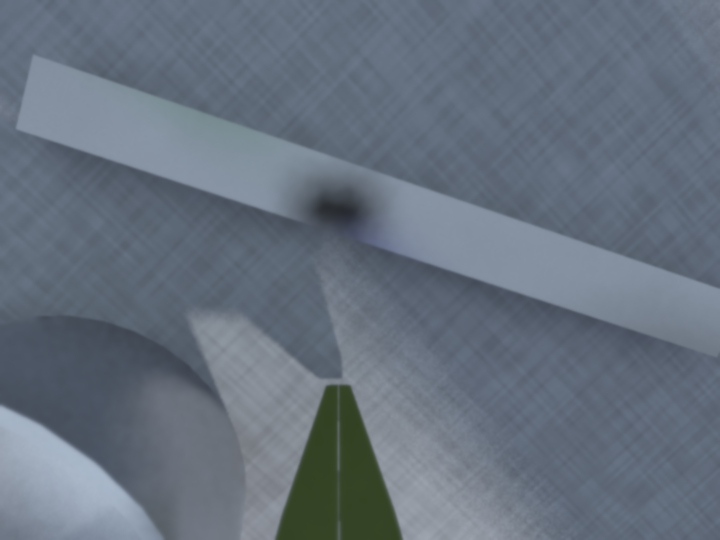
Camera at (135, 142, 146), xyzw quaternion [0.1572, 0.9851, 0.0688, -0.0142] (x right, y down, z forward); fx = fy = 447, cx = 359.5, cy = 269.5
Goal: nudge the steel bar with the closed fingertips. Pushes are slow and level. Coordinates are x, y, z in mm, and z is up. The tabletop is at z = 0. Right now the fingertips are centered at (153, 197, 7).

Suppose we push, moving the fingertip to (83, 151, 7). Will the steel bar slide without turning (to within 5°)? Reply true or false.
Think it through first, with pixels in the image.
The push goes from (338, 391) to (503, 185).
In the image, it goes mostly up.
The center of mass is at (400, 218).
The push's line passes right of the center of mass.
Pushing up, right of the center of mass, turns it counterclockwise.
Answer: false
